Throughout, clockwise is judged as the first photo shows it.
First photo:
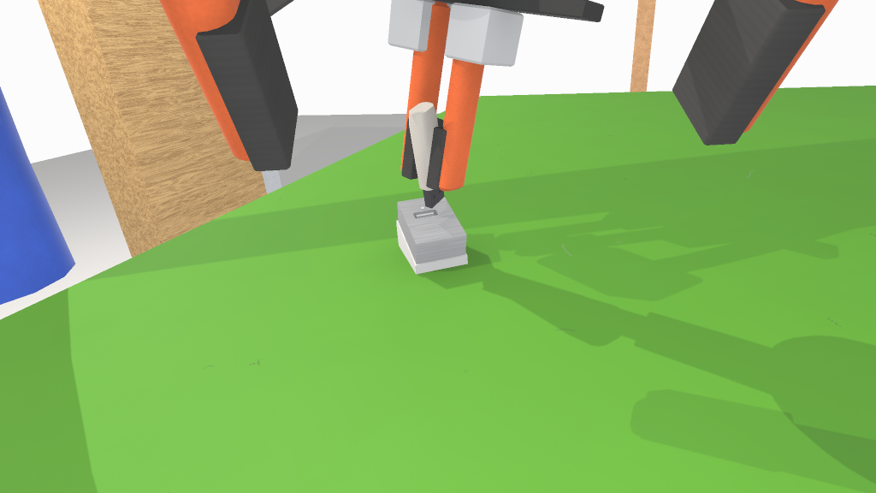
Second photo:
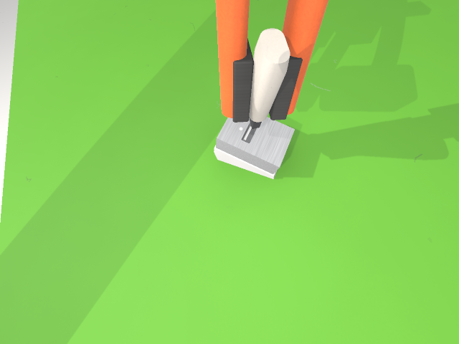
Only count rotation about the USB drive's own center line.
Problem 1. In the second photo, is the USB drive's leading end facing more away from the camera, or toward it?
away
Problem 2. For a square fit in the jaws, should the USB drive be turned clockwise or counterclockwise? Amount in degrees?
clockwise, 8.6°
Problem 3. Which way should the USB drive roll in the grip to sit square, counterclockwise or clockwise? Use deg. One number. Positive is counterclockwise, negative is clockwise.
-8.6
